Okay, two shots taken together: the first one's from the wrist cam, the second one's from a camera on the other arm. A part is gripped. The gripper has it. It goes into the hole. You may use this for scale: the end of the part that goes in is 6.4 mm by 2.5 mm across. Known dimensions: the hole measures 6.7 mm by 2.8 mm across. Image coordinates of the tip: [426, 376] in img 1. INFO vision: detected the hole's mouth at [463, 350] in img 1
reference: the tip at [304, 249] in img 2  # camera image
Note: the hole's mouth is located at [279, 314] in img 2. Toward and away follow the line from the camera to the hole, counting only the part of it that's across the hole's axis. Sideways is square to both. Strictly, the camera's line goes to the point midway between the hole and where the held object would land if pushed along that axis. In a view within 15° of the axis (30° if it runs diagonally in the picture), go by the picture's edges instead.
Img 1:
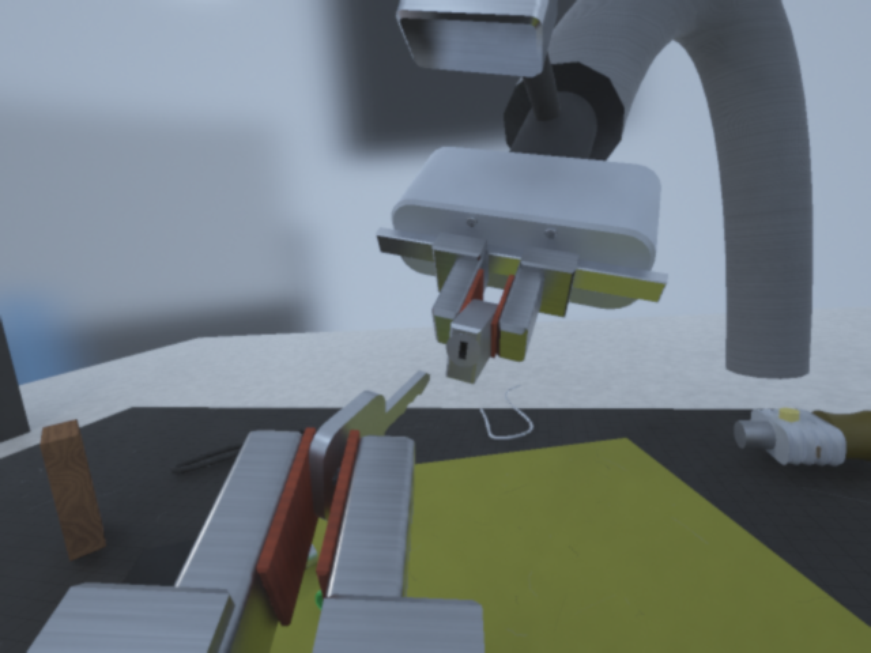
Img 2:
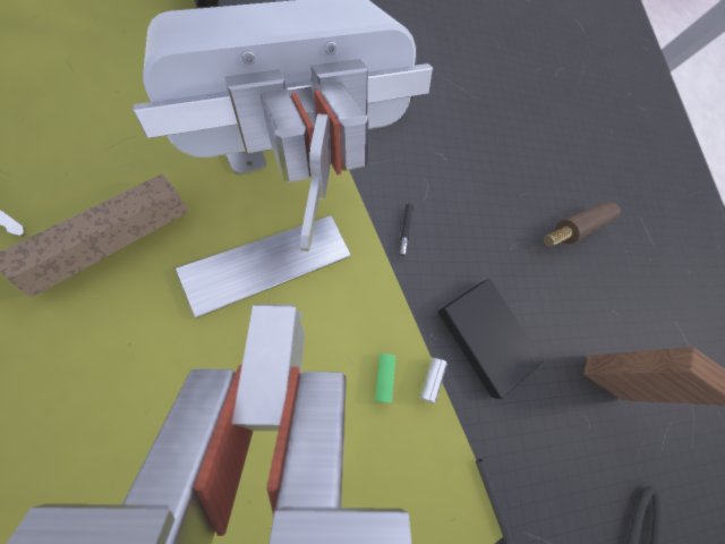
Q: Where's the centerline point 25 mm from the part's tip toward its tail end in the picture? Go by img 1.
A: [383, 420]
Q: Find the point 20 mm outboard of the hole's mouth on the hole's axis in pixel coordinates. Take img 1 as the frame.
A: [443, 377]
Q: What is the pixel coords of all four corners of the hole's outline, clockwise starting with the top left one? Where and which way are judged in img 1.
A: [460, 340], [468, 342], [465, 360], [458, 358]
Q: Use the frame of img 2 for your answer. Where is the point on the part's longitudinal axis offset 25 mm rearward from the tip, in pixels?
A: [316, 187]
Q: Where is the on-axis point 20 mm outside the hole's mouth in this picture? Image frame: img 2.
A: [288, 252]
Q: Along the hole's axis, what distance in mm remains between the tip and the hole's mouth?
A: 21 mm
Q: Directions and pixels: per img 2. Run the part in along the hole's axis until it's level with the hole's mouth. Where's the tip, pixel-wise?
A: [297, 315]
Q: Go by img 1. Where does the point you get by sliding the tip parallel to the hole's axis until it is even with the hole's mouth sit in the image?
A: [449, 347]
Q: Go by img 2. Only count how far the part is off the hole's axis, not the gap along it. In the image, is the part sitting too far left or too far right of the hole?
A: Right
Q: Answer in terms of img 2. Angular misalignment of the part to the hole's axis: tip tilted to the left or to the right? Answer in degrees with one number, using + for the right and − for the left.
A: -4
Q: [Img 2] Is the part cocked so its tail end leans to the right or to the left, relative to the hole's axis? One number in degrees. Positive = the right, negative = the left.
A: +4
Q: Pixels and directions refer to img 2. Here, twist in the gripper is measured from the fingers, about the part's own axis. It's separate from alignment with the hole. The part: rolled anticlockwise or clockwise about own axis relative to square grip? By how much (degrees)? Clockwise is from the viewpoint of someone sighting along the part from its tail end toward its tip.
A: 2° clockwise
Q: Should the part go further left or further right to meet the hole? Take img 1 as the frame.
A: right
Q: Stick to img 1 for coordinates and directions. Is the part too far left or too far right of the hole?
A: left
